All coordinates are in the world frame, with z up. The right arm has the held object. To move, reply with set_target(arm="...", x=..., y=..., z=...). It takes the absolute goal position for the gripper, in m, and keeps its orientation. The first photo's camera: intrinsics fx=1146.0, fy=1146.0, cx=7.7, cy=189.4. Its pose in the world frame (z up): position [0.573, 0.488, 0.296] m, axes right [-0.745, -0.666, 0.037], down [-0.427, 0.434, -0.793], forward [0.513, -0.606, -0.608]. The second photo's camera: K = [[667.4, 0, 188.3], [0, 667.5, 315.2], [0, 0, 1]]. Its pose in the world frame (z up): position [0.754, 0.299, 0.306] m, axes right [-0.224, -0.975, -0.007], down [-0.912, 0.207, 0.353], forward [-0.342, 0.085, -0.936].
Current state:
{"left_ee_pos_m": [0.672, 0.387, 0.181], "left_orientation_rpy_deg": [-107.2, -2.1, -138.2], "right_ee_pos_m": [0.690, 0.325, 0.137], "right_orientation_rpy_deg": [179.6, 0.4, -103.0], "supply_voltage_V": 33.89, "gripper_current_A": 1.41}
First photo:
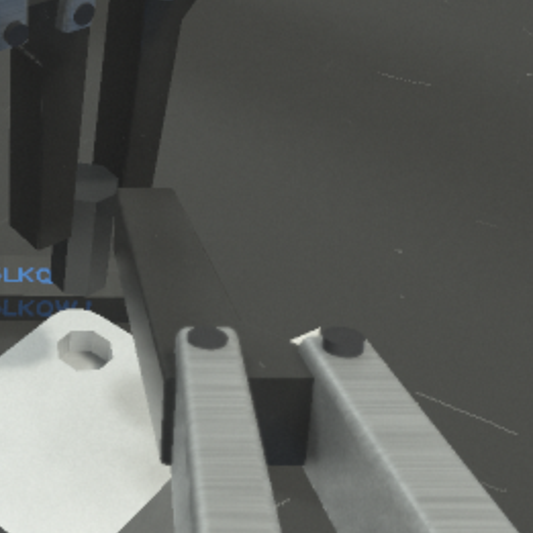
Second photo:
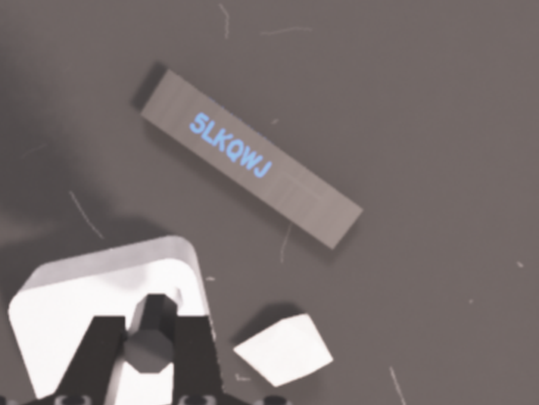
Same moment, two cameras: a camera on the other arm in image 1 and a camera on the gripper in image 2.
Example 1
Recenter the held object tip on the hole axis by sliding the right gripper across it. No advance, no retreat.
set_target(arm="right", x=0.686, y=0.325, z=0.137)
